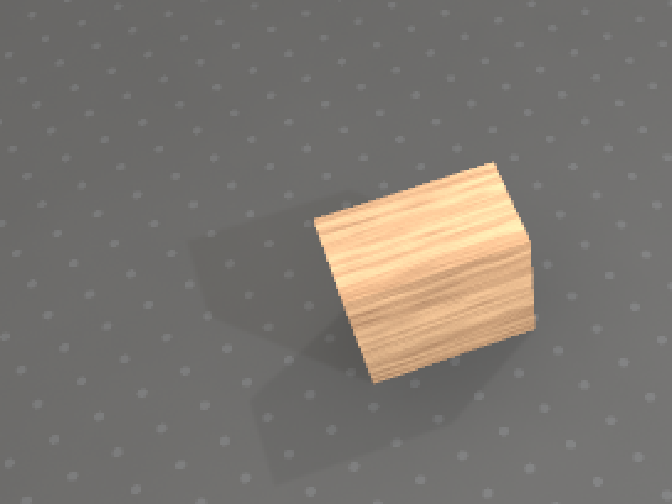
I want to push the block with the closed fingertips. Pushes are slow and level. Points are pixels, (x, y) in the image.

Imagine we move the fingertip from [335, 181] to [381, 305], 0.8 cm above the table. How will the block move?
It slides, and turns counterclockwise by about 45° (seen from above).
